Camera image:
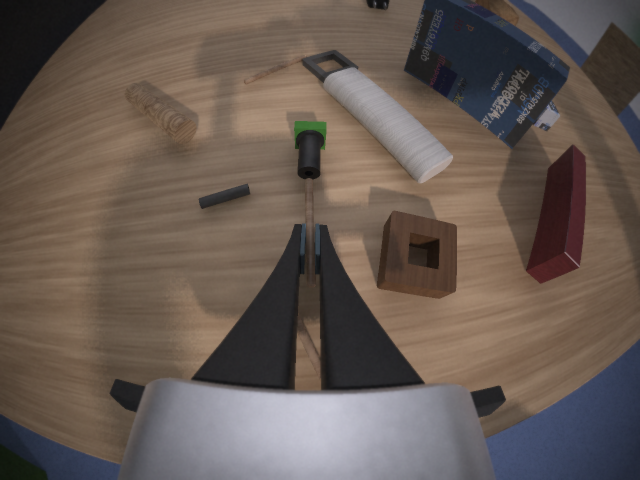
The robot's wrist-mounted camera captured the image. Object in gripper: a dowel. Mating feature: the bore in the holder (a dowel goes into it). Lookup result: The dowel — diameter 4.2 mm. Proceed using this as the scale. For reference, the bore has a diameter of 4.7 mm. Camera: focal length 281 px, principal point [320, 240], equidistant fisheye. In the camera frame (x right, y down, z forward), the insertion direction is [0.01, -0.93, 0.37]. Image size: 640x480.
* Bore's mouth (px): [308, 173]
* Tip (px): [308, 179]
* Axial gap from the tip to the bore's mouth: 2.3 mm
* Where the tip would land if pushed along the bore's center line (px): [308, 175]
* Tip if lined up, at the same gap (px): [308, 177]
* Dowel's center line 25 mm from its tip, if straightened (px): [307, 221]

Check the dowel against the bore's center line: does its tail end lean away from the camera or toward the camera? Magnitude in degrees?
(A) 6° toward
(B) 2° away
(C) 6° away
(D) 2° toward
D

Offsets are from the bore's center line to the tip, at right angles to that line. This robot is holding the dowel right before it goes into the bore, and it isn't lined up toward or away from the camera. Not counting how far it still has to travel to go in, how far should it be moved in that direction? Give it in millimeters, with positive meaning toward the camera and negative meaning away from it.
+2.3 mm

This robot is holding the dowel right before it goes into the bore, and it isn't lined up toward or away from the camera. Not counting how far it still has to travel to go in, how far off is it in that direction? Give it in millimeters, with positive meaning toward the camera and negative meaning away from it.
-2.3 mm

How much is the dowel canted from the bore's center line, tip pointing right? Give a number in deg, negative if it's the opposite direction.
-3
